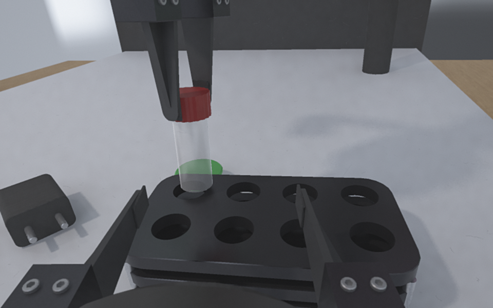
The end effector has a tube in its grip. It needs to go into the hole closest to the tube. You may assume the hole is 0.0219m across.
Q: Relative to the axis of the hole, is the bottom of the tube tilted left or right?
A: left
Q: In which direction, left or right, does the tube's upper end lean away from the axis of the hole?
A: right
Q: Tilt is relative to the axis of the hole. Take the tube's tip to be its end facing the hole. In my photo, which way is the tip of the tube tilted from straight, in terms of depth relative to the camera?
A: Toward the camera
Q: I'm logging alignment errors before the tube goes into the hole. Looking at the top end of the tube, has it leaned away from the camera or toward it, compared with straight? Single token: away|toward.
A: away
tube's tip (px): [197, 185]
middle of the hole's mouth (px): [189, 189]
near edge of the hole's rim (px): [191, 199]
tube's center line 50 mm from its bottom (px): [189, 110]
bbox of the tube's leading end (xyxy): [182, 178, 211, 192]
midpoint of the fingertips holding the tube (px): [189, 112]
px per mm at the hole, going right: 1.6
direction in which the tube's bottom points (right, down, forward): [0.03, 0.91, 0.42]
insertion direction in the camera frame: [0.06, 0.88, 0.47]
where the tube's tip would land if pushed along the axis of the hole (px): [197, 189]
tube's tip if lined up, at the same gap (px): [189, 185]
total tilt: 3.4°
